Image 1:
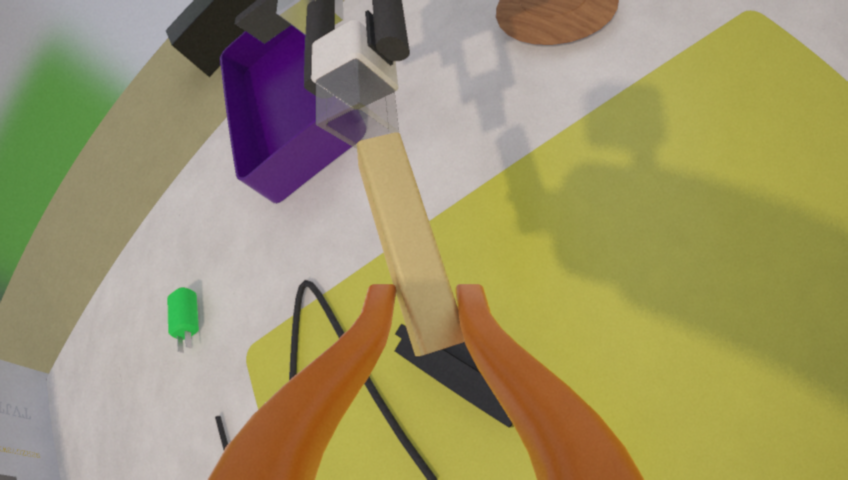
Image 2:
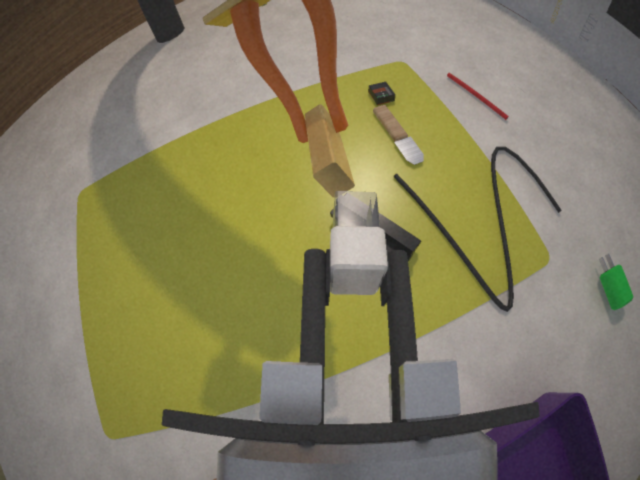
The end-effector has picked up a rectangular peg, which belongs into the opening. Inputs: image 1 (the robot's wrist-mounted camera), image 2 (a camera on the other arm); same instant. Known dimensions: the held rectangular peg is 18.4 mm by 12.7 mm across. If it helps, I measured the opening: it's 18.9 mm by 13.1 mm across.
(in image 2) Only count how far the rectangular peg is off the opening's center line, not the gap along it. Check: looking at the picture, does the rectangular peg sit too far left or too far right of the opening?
Too far left
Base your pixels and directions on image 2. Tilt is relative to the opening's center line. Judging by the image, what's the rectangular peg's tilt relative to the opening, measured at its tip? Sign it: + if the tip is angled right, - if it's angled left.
7.9°
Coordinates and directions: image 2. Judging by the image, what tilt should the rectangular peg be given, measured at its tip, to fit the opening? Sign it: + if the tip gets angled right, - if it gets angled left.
-7.9°
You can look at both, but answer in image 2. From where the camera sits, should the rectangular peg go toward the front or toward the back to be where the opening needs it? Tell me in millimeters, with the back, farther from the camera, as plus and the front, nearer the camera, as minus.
+4 mm
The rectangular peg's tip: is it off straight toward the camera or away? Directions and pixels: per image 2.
Toward, by 8.4°.
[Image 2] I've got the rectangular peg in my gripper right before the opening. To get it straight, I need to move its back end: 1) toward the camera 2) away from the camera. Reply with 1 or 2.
1
